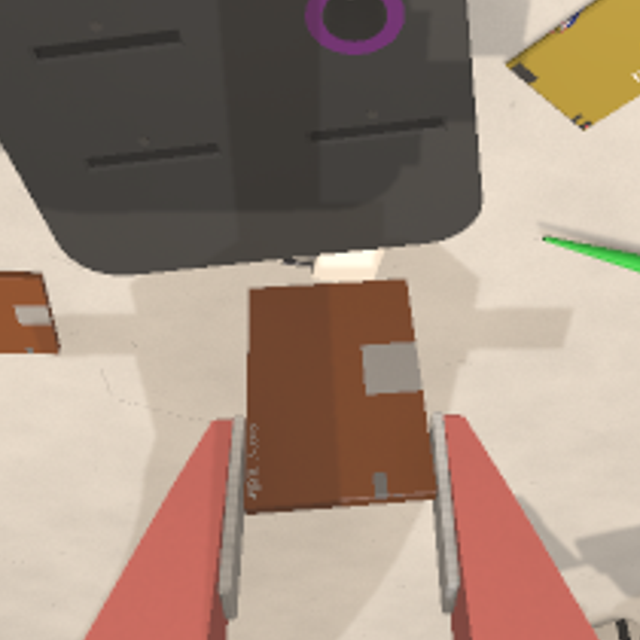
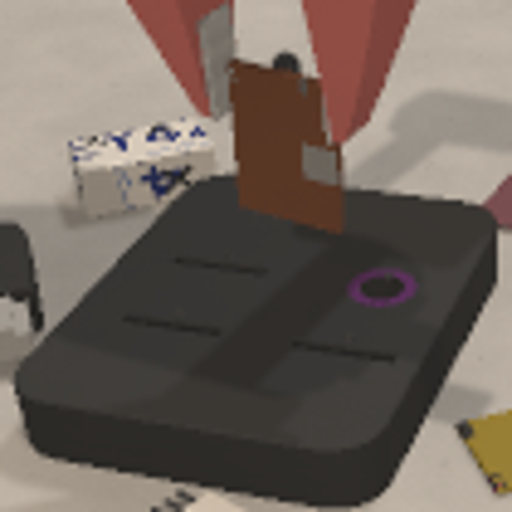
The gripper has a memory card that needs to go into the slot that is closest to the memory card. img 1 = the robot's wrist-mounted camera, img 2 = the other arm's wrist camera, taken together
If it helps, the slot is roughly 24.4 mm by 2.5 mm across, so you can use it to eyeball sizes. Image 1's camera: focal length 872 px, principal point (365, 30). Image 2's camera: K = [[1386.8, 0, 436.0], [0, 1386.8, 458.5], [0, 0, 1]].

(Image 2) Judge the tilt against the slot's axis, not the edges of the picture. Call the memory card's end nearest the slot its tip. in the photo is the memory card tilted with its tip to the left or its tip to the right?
left

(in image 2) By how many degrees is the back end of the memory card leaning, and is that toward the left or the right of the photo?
3°, toward the right.

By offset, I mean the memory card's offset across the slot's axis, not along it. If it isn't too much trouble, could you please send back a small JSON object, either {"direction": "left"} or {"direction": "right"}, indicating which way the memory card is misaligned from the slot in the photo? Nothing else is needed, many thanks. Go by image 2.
{"direction": "left"}

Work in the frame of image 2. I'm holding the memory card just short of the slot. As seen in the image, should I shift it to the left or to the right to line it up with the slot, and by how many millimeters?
To the right, 7.9 mm

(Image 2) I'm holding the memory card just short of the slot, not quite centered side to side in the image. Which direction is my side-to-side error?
Leftward.

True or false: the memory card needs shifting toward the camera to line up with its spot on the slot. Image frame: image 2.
True

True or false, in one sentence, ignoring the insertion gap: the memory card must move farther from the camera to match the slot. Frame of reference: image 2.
False, it must not move farther from the camera.

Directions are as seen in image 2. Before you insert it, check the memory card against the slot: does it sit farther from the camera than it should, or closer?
Farther

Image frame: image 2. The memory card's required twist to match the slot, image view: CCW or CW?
CCW
